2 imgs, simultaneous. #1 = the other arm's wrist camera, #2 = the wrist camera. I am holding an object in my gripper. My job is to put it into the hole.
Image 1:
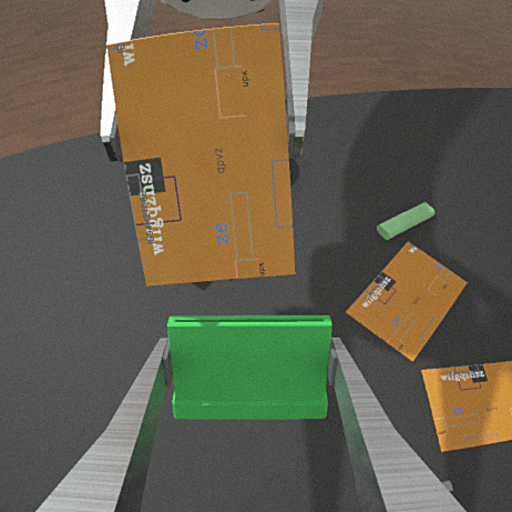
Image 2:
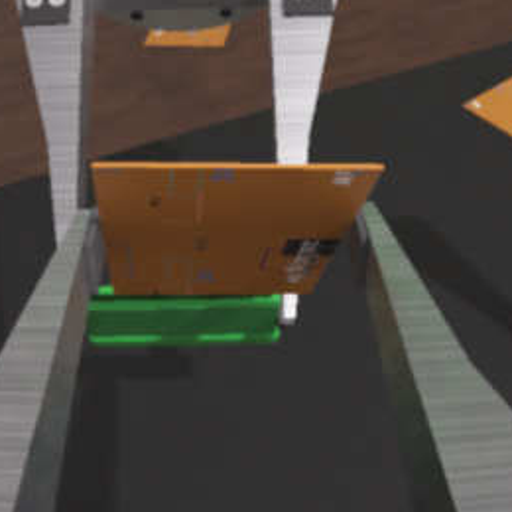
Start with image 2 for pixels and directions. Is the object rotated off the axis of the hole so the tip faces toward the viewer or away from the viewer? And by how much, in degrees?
Away, 0.9 degrees
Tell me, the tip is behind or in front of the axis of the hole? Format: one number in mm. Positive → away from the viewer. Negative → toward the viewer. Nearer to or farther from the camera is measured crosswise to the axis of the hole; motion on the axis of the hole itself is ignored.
-5
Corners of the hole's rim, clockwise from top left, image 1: [176, 318], [322, 318], [323, 321], [175, 321]
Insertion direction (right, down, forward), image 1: [0.00, 0.86, 0.50]
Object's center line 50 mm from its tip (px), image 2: [225, 232]
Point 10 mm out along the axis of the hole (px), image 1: [249, 295]
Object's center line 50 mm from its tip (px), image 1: [203, 141]
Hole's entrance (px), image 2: [176, 296]
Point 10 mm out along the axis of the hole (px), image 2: [174, 286]
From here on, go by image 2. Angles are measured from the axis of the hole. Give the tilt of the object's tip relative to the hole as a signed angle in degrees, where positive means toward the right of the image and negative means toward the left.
-4.6°
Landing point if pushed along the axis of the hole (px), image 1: [221, 315]
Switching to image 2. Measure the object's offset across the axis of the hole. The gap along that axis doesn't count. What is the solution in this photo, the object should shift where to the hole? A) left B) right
A
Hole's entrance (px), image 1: [249, 320]
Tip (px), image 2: [212, 293]
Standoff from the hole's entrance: 15 mm
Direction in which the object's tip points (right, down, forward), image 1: [0.09, 0.86, 0.50]
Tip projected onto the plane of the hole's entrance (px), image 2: [213, 307]
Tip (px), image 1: [219, 279]
